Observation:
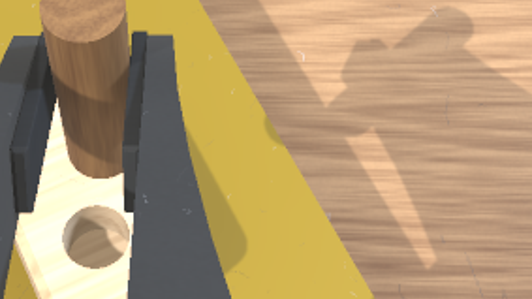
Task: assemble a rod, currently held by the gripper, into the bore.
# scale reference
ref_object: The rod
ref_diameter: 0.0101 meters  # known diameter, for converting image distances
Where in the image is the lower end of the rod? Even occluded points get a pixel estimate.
(102, 147)

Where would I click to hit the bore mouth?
(96, 236)

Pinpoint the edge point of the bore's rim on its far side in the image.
(91, 205)

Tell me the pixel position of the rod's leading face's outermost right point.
(136, 141)

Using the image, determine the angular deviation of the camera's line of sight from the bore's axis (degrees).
22.6°

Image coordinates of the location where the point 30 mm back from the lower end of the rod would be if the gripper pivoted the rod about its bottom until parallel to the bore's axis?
(86, 36)

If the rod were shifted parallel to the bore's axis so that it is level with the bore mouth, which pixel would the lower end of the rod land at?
(113, 228)

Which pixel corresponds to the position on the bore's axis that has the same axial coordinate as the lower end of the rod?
(81, 156)

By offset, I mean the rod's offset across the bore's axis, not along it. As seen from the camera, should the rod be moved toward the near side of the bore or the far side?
near

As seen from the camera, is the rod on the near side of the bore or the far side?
far
